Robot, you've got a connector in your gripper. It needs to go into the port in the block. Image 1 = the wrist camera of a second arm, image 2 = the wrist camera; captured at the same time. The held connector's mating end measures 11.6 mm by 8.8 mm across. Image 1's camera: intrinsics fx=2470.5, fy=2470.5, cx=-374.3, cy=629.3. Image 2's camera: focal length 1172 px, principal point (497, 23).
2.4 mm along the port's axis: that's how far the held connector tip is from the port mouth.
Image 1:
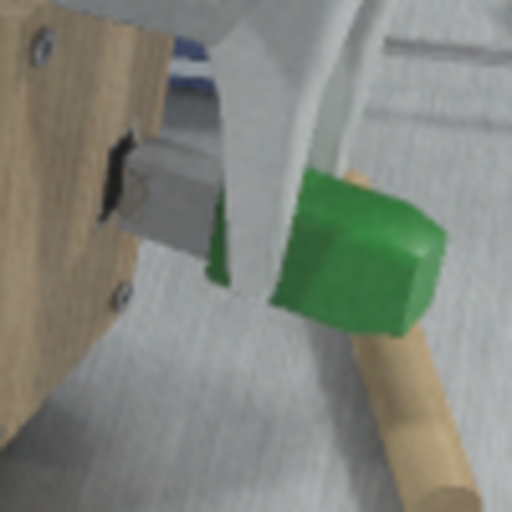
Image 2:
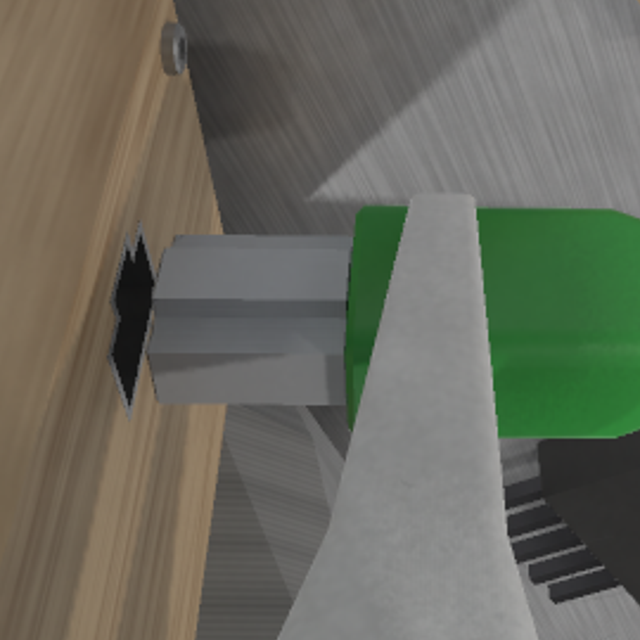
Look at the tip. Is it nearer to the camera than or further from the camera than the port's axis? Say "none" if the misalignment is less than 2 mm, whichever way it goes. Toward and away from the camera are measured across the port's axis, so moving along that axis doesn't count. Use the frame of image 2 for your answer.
none
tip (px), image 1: (132, 181)
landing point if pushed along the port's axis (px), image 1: (116, 175)
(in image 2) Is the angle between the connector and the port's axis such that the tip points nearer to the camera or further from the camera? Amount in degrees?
nearer, 2°
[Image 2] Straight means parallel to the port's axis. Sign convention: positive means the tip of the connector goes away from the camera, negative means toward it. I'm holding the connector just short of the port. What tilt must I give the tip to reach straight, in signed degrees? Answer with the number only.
2
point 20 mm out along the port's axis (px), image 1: (252, 222)
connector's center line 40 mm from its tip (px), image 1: (408, 278)
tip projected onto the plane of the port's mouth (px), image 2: (134, 318)
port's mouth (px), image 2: (134, 318)
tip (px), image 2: (164, 316)
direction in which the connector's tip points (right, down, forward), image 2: [-1.00, -0.02, -0.06]
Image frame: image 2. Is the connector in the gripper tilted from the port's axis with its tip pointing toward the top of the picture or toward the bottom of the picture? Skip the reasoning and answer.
up
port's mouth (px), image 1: (116, 175)
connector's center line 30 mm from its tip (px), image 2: (537, 320)
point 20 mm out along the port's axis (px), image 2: (384, 306)
